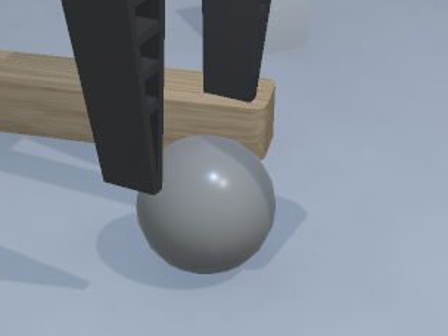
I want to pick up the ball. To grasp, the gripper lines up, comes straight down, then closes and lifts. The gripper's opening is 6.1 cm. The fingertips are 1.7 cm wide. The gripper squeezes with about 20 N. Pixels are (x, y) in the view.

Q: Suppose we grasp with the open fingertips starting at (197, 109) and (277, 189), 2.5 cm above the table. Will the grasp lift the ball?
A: No
